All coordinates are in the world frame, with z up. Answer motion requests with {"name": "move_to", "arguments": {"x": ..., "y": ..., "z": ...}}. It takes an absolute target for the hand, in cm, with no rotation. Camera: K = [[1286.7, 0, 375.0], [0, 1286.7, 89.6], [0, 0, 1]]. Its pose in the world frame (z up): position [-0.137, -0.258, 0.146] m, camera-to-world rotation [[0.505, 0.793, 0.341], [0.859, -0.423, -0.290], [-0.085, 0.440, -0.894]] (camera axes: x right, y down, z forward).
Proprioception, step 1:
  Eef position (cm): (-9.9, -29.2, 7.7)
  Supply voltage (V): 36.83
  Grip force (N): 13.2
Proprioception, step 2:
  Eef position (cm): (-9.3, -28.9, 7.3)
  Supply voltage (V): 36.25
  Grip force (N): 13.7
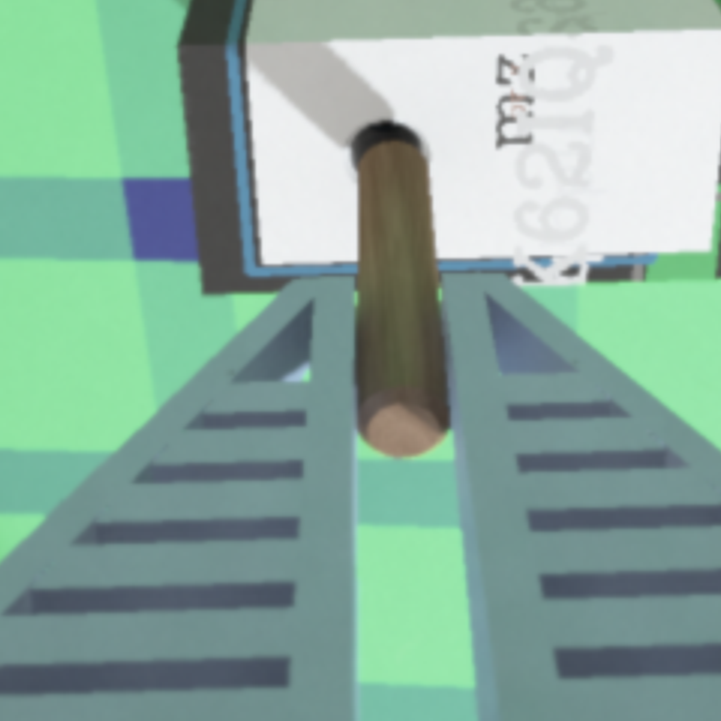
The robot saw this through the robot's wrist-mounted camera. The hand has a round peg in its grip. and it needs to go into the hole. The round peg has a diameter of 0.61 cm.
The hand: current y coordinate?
-28.9 cm
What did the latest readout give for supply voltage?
36.25 V
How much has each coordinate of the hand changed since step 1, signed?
(0.6, 0.3, -0.4)
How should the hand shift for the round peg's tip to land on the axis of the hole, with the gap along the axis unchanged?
{"name": "move_to", "arguments": {"x": -9.3, "y": -29.0, "z": 7.3}}
